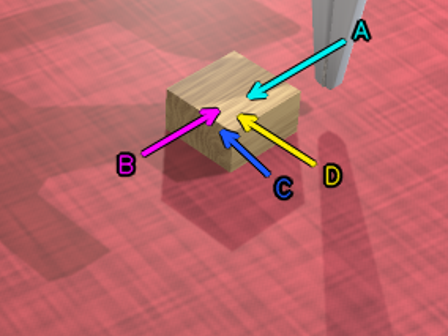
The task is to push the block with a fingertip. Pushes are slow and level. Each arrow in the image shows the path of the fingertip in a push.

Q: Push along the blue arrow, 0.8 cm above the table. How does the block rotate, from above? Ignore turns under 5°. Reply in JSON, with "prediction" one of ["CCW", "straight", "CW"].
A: {"prediction": "CW"}
